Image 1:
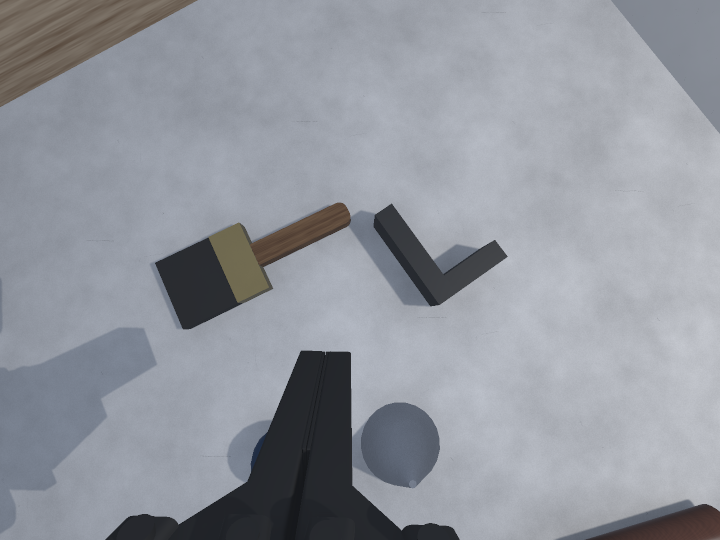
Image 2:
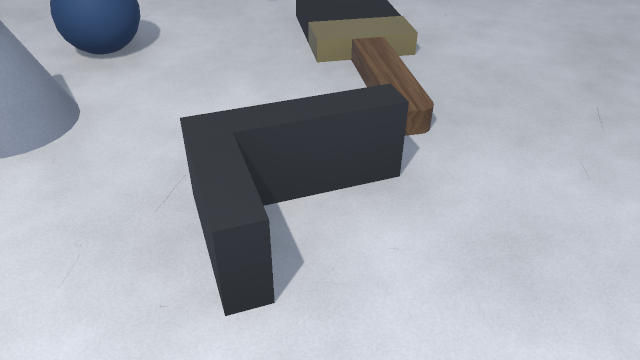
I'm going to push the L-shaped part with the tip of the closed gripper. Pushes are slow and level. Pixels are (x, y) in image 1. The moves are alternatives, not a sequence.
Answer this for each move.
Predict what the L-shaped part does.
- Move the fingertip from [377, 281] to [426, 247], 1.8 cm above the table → It slides, and turns clockwise by about 35° (seen from above).
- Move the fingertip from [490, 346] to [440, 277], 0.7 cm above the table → It slides along with almost no turn.
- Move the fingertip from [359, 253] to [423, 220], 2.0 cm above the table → It slides, and turns clockwise by about 40° (seen from above).
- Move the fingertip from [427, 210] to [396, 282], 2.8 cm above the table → It slides, and turns counterclockwise by about 55° (seen from above).
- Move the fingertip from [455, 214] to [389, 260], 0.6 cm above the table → It slides, and turns counterclockwise by about 20° (seen from above).
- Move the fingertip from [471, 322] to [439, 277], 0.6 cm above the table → It slides along with almost no turn.
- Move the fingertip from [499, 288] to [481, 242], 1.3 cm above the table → It slides, and turns counterclockwise by about 30° (seen from above).
